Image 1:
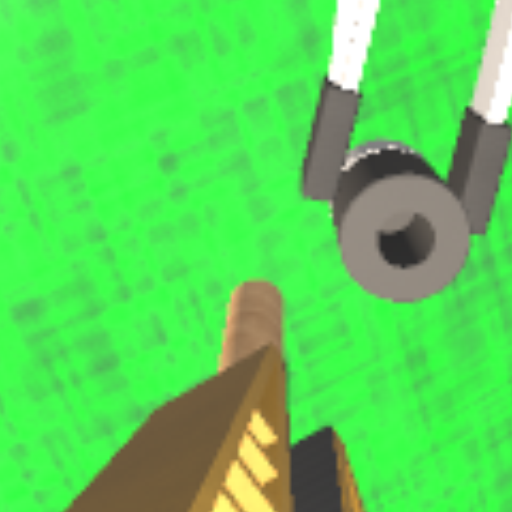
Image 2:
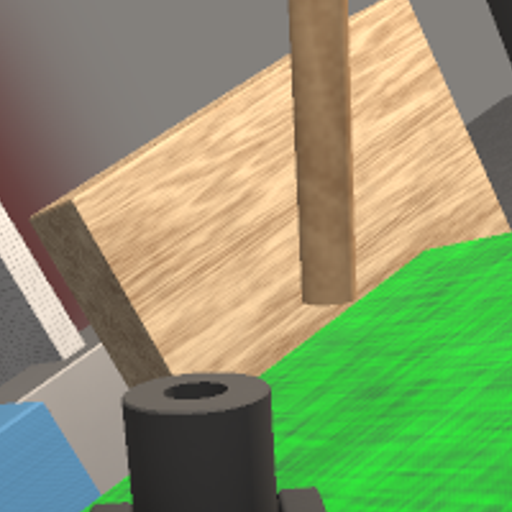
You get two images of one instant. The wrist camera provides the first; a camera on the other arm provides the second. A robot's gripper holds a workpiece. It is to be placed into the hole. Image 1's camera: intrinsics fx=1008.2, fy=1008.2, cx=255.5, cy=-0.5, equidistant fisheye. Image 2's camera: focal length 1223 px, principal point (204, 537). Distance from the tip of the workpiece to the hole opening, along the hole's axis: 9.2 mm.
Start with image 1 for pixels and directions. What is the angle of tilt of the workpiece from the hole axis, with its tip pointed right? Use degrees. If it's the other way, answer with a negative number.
0
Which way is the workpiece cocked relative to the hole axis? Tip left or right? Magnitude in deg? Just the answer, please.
0°
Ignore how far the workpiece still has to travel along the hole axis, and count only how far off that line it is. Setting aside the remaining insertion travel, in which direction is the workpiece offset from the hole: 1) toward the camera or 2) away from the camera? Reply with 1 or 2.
2
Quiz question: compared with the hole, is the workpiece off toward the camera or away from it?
Away from it
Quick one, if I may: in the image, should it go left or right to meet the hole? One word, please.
right
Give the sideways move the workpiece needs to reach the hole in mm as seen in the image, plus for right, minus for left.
+26 mm
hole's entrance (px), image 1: (406, 239)
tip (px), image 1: (256, 304)
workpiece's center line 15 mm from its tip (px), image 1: (254, 336)
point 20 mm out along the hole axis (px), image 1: (422, 272)
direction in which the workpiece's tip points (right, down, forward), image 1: [0.02, -0.01, 1.00]
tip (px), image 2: (329, 299)
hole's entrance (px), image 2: (195, 390)
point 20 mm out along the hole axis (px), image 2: (184, 254)
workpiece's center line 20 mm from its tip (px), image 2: (324, 166)
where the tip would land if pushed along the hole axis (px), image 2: (331, 357)
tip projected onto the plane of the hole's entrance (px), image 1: (257, 287)
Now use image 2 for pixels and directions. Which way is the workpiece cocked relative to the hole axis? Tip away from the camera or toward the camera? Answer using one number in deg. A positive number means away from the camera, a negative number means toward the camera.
0
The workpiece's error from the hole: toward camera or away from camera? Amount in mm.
Away from camera, 15 mm.
